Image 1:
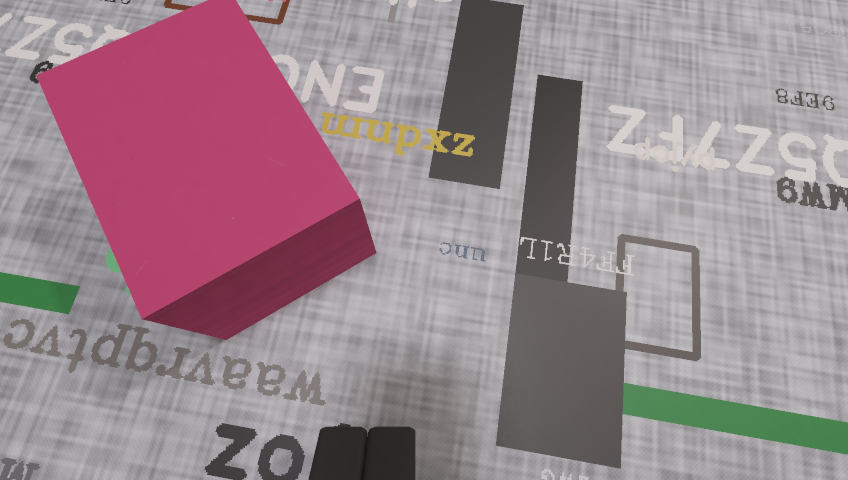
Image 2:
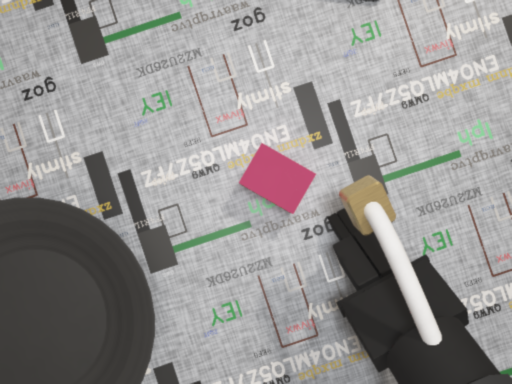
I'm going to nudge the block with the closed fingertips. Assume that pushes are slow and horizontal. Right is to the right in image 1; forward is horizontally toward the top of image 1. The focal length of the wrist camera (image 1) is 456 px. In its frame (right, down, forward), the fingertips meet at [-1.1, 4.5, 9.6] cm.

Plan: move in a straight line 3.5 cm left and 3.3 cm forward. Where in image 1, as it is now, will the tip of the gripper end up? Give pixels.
[224, 299]

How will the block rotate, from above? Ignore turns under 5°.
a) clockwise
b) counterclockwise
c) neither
a

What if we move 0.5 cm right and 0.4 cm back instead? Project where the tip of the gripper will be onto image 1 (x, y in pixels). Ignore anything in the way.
[391, 477]

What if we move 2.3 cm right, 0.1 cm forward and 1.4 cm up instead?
[489, 459]

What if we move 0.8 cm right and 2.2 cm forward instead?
[409, 347]

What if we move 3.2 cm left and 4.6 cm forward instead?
[245, 247]
